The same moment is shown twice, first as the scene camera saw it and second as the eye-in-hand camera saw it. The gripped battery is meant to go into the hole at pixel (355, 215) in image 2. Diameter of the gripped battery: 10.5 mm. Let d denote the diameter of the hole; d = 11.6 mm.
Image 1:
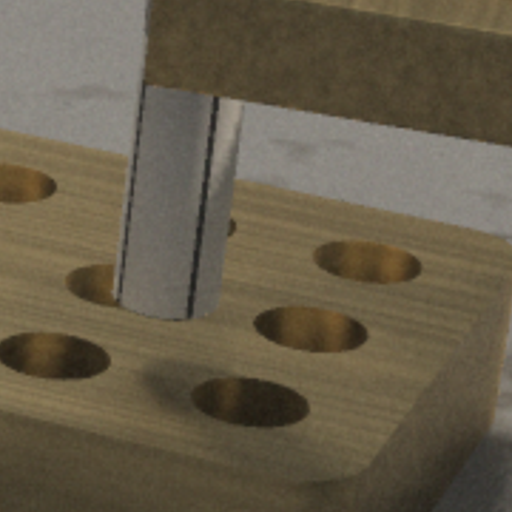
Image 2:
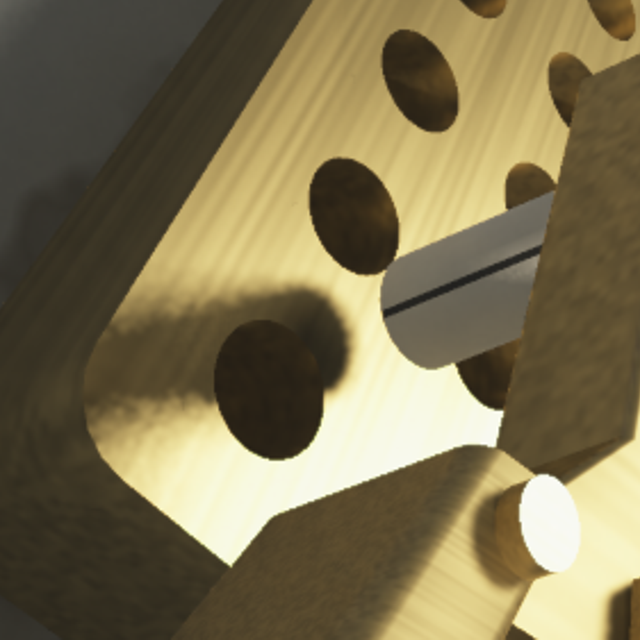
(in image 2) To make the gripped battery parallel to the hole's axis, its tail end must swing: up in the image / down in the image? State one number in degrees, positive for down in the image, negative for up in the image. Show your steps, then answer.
Tip at [419, 312]
10 mm back along its center line: [509, 275]
If it were straight, that would be at [509, 275]
The difference has a component of 0.0 px up in the image
At about 11.62 px/mm, that's 0.0 / 11.62 = 0.0 mm
Its tail end leans asin(0.0 / 10) = 0° that way
Answer: 0
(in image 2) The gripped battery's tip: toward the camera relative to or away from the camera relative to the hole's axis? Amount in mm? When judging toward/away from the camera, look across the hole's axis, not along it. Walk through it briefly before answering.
Image 2: tip at [419, 312], hole at [355, 215]
Image 1: tip at [165, 301], hole at [52, 355]
Let g be the gap along the axis, d the offset away from image 2's camera, and s the offset downward in image 2
s ≈ 10.3 mm
In image 2 it looks 1.6 mm out along the axis: 0.78 g + 0.62 d - 0.03 s = 1.6
In image 1 it looks 10.4 mm across the axis (right is positive): -0.65 d + 0.76 s = 10.4
Solving: g = 5.6 mm, d = -4.0 mm
Answer: toward, 4.0 mm
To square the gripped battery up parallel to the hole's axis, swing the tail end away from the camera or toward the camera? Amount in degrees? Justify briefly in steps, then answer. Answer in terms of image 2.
If it were straight, the gripped battery would be seen about 52° from end-on
It's seen about 52° from end-on
Its tail end leans 52 - 52 = 0°
Answer: 0 degrees
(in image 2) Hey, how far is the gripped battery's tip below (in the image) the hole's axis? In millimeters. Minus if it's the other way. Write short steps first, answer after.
Tip at [419, 312], hole at [355, 215]
Gap along the axis ≈ 5.6 mm
Pushed straight in, it lands at [370, 332]
Its miss has a component of 113.3 px down in the image
Scale that way ≈ 11.01 px/mm
Offset = 113.3 / 11.01 = 10.3 mm
Answer: 10.3
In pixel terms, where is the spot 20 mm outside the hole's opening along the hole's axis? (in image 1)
[73, 169]
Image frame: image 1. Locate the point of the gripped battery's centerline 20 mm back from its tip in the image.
[188, 113]
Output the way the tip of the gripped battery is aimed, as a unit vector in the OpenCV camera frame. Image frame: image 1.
[-0.04, 0.90, 0.44]
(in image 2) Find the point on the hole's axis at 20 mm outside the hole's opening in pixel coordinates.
[529, 139]
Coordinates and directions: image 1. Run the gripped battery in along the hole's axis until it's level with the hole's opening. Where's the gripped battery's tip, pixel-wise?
[159, 352]
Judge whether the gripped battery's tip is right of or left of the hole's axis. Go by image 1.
right
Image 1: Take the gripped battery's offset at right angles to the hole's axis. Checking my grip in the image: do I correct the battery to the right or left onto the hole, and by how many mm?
Left, 10.4 mm
